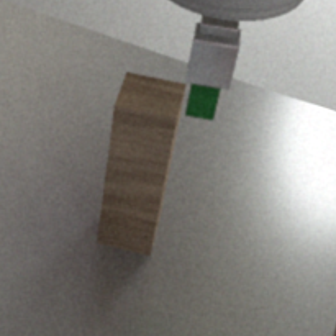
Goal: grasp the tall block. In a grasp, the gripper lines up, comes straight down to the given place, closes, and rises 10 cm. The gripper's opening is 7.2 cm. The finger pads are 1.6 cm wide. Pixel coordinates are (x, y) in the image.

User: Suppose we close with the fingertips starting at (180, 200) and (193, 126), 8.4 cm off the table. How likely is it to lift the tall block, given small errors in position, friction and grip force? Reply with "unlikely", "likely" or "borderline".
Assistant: borderline
